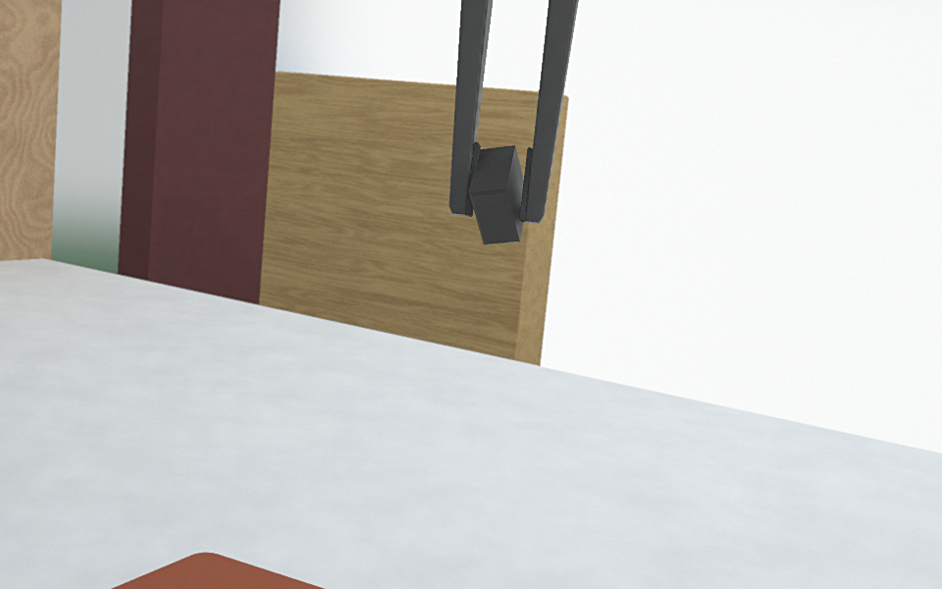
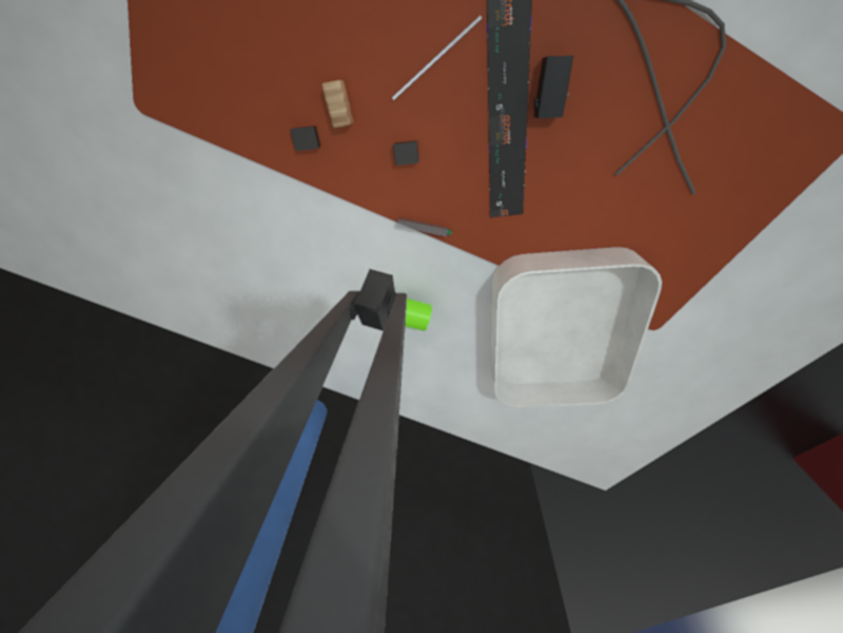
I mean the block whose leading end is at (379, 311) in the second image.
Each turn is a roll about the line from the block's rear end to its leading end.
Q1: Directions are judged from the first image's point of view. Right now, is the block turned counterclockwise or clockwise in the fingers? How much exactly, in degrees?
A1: Counterclockwise, 14.4°
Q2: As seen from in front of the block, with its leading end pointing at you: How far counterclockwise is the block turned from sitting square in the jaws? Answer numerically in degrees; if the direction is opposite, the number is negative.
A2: +14.4
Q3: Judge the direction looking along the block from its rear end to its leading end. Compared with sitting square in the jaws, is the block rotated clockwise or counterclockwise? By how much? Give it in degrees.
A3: Clockwise, 14.4°
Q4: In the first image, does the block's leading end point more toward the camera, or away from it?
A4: Toward
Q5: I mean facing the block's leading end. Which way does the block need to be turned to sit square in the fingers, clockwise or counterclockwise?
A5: Clockwise
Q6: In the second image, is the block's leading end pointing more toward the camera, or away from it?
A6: Away
